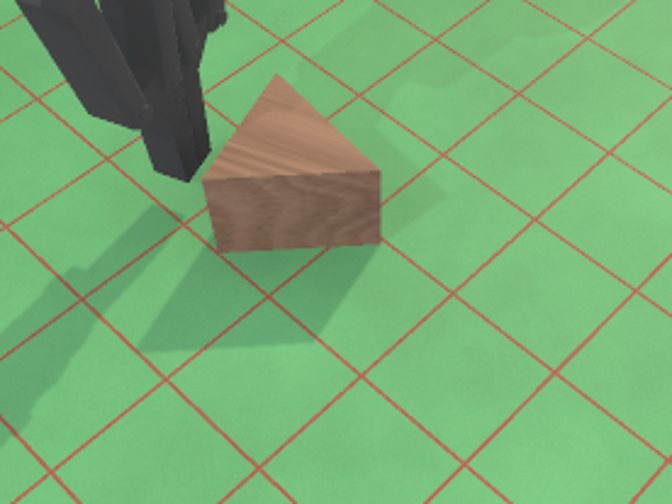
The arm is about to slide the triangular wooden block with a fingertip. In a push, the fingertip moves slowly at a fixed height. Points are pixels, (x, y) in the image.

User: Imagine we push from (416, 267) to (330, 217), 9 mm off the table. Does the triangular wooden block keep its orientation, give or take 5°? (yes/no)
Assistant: no
